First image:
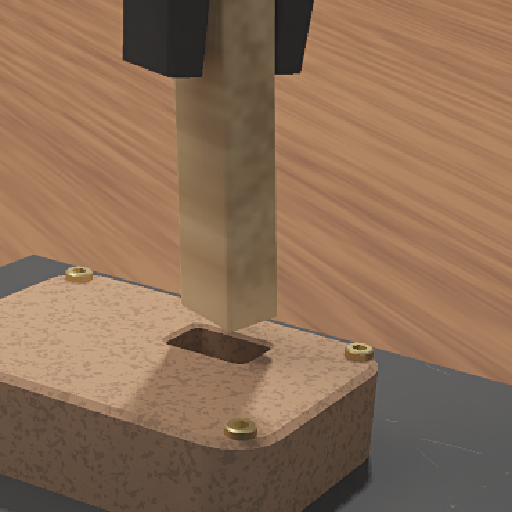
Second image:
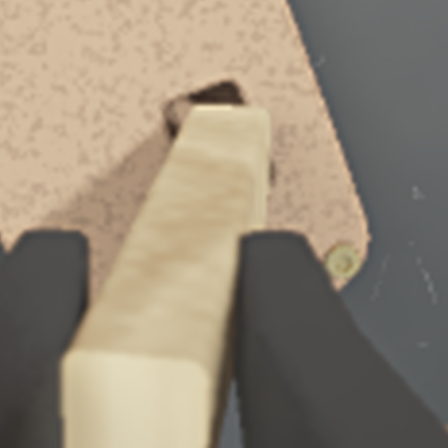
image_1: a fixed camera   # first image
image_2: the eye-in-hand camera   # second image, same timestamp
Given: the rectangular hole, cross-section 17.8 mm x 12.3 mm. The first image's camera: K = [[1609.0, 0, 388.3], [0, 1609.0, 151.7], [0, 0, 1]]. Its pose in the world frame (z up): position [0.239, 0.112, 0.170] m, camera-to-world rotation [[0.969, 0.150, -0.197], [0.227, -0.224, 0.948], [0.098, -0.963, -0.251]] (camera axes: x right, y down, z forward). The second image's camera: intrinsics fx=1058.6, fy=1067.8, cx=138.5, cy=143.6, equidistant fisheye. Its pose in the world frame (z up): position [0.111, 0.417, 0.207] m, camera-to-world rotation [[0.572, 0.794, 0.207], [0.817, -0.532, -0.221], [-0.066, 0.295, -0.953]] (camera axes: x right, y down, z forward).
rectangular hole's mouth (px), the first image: (218, 342)
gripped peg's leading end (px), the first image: (228, 309)
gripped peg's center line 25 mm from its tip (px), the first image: (226, 187)
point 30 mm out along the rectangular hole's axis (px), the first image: (229, 194)
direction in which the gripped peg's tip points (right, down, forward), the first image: [-0.02, 0.94, 0.33]
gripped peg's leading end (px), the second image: (228, 163)
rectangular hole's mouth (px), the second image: (217, 146)
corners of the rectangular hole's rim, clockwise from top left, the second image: (158, 107), (234, 78), (275, 184), (200, 211)
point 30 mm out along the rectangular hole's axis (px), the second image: (218, 218)
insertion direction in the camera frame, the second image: [0.07, -0.30, 0.95]
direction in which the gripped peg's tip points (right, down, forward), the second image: [0.18, -0.30, 0.94]
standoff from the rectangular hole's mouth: 7 mm
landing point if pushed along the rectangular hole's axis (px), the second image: (227, 149)
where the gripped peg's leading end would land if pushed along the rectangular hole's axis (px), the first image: (226, 342)
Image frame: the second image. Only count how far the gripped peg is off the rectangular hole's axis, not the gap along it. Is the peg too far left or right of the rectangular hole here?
right
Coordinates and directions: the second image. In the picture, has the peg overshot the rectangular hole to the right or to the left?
It has overshot to the right.
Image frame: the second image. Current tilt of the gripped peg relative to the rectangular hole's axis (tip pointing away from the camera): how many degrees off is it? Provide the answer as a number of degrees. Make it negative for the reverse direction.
-0.1
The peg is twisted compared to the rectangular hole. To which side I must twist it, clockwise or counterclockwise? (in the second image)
Counterclockwise
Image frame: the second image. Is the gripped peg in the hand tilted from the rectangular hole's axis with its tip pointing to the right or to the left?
right
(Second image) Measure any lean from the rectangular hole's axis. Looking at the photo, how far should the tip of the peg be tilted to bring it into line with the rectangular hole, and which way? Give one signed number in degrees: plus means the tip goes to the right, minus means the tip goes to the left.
-6.7°
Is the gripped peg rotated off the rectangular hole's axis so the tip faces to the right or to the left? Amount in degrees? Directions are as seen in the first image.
5.0° right
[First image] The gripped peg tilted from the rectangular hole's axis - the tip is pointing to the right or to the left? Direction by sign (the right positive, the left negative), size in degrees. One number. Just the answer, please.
5.0
